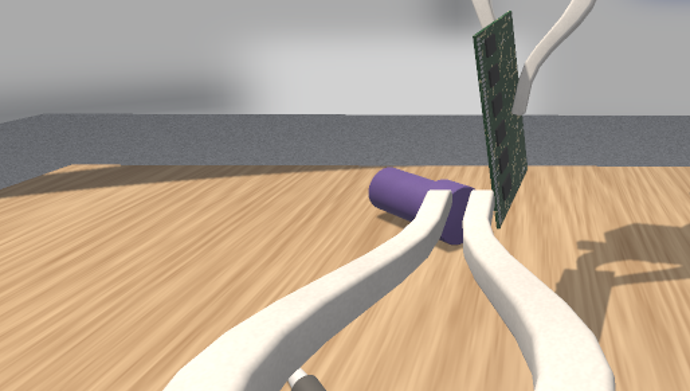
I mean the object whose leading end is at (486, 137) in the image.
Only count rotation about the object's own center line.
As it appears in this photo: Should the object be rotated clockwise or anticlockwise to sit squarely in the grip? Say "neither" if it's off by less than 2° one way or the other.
Clockwise
